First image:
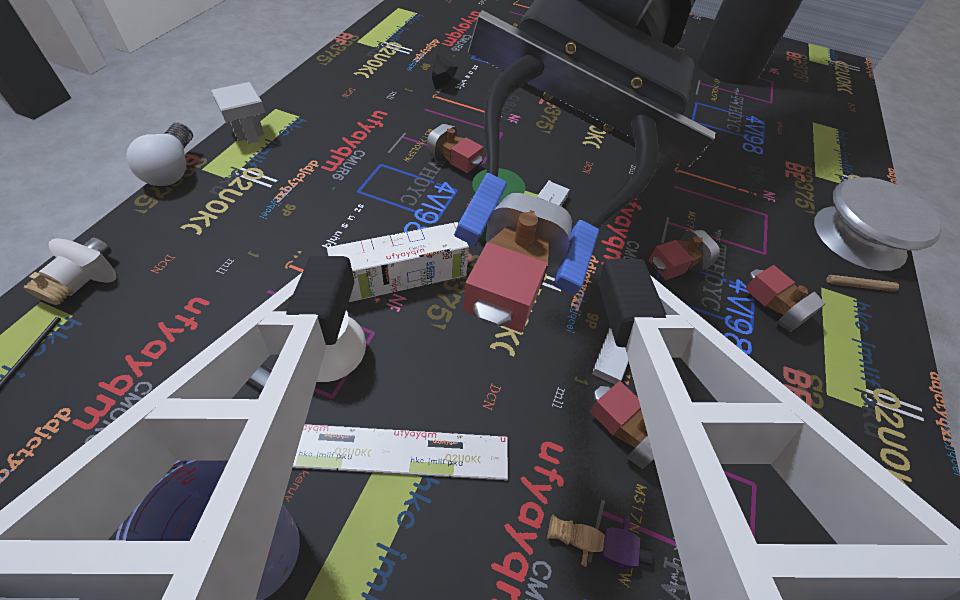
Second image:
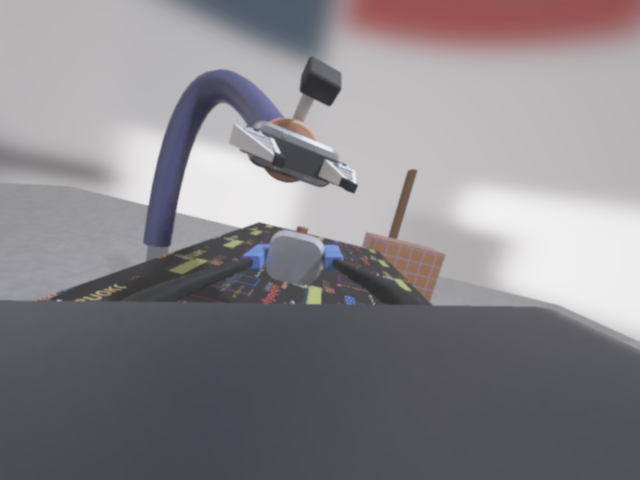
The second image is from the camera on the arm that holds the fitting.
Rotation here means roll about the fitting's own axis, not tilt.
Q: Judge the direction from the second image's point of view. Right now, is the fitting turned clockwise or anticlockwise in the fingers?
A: clockwise
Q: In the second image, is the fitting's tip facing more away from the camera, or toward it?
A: away
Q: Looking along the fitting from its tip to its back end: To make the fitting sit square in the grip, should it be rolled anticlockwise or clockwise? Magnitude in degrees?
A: 12.9 deg clockwise
